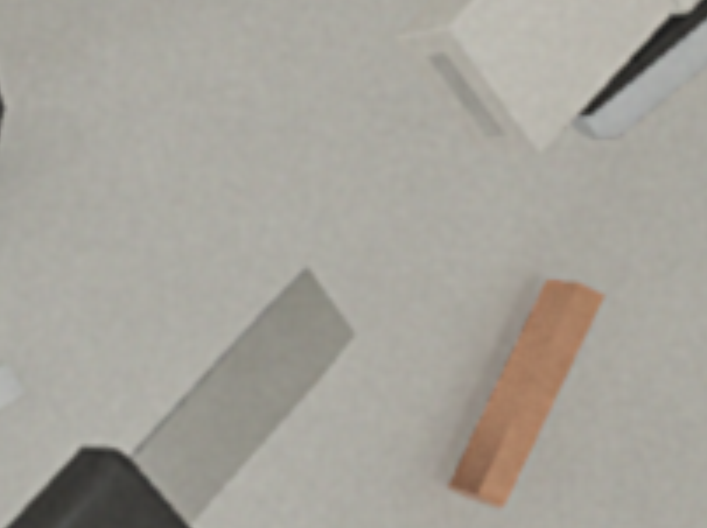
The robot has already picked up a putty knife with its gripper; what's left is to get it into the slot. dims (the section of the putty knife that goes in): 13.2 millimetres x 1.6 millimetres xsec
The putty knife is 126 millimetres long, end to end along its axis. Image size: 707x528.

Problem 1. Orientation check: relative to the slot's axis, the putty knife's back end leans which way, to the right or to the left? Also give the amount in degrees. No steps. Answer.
0°

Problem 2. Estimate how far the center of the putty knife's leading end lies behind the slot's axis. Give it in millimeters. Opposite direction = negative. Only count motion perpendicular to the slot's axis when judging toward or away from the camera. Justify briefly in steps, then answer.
Leading end at x=330, y=301, slot at x=466, y=96
Gap along the axis ≈ 30.1 mm
Pushed straight in, it lands at x=480, y=138
Its miss has a component of 27.0 px away from the viewer
Scale that way ≈ 4.03 px/mm
Offset = 27.0 / 4.03 = 6.7 mm
Answer: 6.7

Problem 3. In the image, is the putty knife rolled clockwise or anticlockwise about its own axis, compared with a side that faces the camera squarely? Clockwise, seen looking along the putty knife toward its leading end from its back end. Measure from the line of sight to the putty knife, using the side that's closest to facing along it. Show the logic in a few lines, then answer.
Across its leading end, its midline runs from x=307, y=268 to x=354, y=334
Square to the camera, that would run from x=294, y=274 to x=368, y=330
So it's rolled about 30° clockwise
Answer: Clockwise

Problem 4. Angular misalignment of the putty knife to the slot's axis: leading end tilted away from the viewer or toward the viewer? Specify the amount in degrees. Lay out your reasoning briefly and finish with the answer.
If it were straight, the putty knife would be seen about 75° from end-on
It's seen about 59° from end-on
Its back end leans 75 - 59 = 16° toward the viewer, so its leading end points away from the viewer
Answer: Away, 16°
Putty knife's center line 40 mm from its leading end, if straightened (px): x=142, y=508
